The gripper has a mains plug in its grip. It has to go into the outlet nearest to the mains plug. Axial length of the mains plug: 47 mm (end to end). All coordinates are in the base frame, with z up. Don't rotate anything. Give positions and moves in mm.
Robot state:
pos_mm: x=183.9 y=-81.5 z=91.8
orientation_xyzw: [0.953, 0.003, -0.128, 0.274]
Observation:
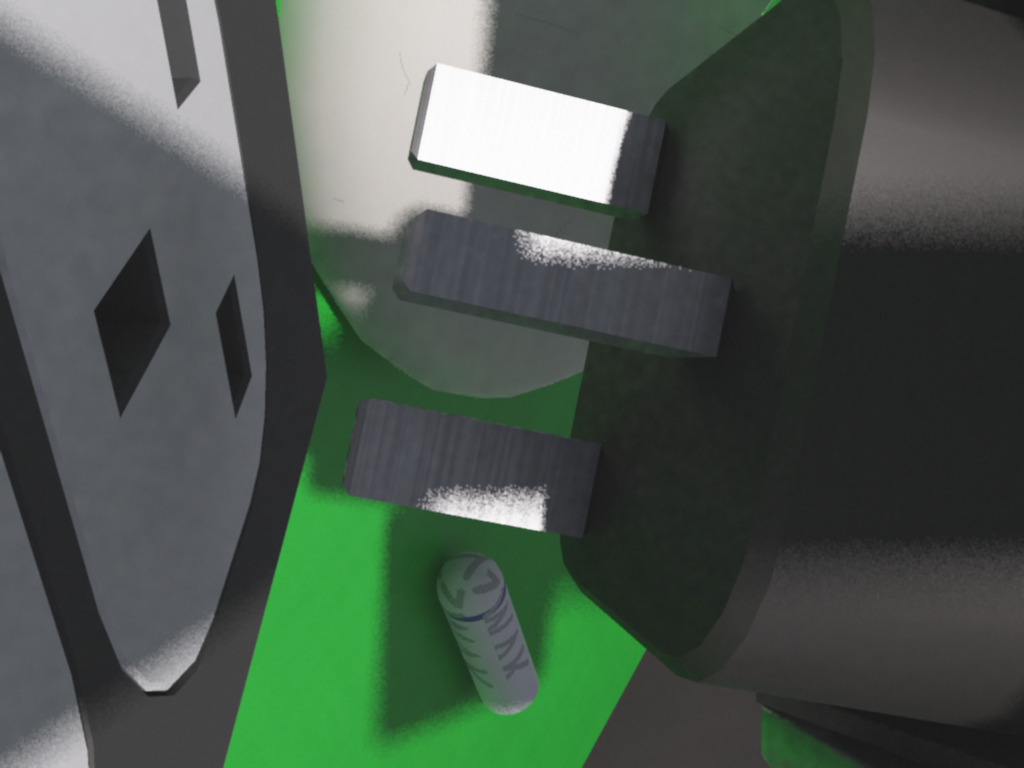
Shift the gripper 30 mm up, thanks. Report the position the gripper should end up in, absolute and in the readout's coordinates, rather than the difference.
x=183.9 y=-81.5 z=121.8
